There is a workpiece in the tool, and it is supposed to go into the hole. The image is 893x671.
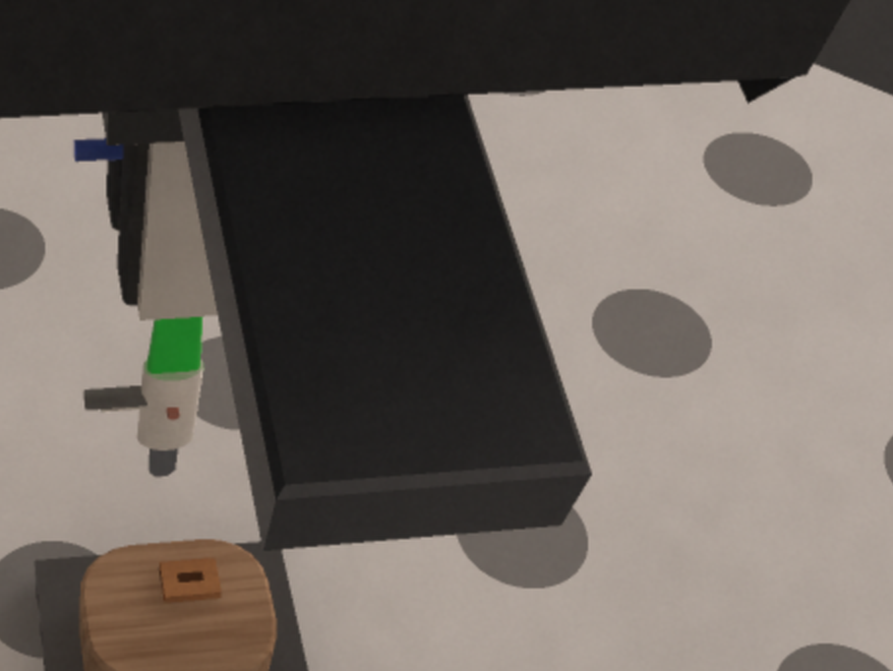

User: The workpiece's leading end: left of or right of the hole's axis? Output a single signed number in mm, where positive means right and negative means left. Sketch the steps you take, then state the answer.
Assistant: Tip at (160, 474), hole at (190, 577)
Gap along the axis ≈ 29.5 mm
Pushed straight in, it lands at (150, 591)
Its miss has a component of 37.9 px left
Scale that way ≈ 6.51 px/mm
Offset = 37.9 / 6.51 = 5.8 mm
So: -5.8
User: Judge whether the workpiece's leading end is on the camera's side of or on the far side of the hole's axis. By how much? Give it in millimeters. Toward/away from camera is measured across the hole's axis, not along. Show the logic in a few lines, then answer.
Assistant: Tip at (160, 474), hole at (190, 577)
Gap along the axis ≈ 29.5 mm
Pushed straight in, it lands at (150, 591)
Its miss has a component of 19.1 px towards the camera
Scale that way ≈ 5.45 px/mm
Offset = 19.1 / 5.45 = 3.5 mm
So: 3.5 mm to the camera's side
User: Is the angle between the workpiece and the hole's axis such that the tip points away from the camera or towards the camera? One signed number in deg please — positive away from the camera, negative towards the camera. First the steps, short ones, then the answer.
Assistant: If it were straight, the workpiece would be seen about 37° from end-on
It's seen about 33° from end-on
Its rear end leans 37 - 33 = 4° towards the camera, so its tip points away from the camera
So: 4
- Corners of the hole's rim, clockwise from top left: (176, 573), (202, 571), (204, 580), (178, 582)
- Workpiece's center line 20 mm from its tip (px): (170, 386)
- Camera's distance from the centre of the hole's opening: 21.8 cm
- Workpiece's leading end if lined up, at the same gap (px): (205, 459)
